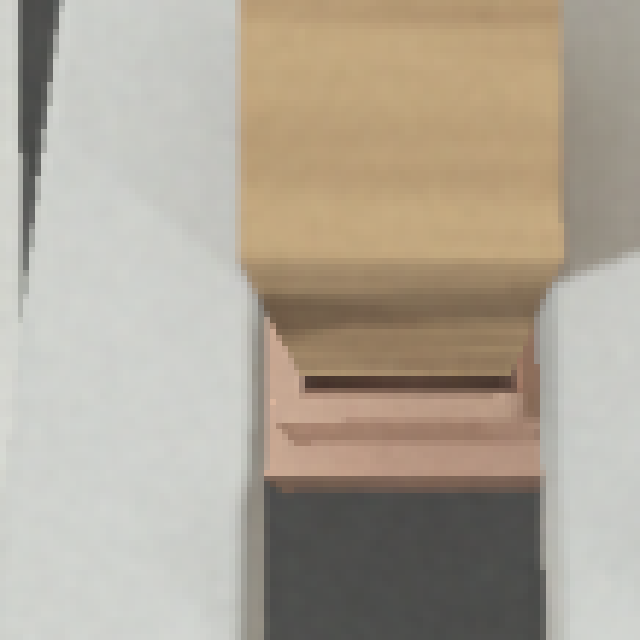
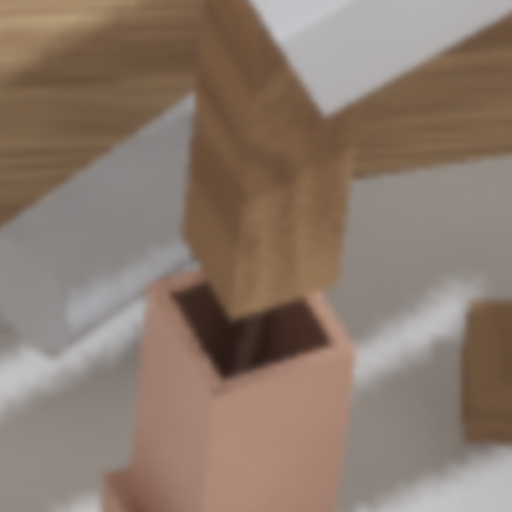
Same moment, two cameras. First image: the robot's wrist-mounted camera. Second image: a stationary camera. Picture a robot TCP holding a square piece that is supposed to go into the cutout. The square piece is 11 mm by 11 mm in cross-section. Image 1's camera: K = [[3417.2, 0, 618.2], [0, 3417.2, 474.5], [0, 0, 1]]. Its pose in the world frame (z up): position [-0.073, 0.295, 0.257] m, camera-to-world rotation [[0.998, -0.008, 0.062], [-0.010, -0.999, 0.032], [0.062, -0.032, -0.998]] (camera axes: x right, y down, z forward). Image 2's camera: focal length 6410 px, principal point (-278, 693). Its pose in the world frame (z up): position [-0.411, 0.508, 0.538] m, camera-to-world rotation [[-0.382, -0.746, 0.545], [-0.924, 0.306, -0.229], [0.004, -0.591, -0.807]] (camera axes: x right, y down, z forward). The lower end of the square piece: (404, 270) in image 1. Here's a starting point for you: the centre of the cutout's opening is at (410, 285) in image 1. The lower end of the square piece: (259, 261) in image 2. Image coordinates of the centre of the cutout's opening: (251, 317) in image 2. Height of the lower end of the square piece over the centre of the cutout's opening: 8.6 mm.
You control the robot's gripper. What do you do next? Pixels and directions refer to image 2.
It's lined up and straight, so guide it straight in.
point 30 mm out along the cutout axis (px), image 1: (410, 228)
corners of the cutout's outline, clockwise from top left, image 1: (303, 180), (514, 179), (516, 390), (304, 391)
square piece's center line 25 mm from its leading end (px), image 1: (403, 219)
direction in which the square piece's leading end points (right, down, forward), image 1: [-0.06, 0.03, 1.00]
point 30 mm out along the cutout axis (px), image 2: (274, 107)
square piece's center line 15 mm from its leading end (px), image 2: (271, 155)
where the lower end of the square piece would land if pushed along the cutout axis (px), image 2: (252, 319)
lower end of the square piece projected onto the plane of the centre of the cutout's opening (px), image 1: (404, 285)
